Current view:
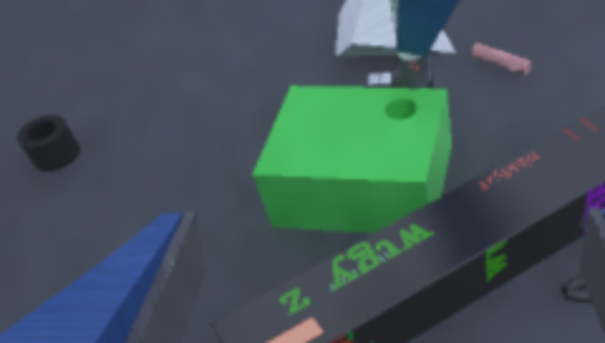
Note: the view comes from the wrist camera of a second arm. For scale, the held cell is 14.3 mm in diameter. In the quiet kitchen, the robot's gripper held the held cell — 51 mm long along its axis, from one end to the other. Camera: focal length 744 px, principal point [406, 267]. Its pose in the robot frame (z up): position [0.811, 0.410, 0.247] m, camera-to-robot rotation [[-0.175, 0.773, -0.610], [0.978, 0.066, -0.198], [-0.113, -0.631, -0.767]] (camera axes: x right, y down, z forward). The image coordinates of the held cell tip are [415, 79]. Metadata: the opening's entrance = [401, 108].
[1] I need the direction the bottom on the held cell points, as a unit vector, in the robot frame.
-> [-0.04, -0.03, -1.00]
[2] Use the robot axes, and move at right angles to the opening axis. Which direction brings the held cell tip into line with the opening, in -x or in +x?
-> +x
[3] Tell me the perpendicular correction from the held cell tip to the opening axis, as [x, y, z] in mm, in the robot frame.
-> [13.5, -4.9, 0.0]
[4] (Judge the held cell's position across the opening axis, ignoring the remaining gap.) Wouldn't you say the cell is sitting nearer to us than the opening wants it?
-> No
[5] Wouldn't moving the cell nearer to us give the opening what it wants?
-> Yes
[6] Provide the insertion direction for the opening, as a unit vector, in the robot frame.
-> [0.00, 0.00, -1.00]
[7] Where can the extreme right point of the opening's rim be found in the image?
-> [417, 106]
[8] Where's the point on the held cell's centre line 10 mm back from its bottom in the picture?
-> [413, 62]
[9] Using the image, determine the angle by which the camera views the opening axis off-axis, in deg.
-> 52°
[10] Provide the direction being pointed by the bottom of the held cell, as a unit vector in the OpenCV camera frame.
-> [0.09, 0.59, 0.80]
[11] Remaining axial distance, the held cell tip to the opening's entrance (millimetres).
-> 5.8 mm
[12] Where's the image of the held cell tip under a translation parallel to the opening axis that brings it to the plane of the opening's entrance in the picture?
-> [416, 90]
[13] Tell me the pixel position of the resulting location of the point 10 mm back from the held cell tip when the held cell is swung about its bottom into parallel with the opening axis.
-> [412, 61]
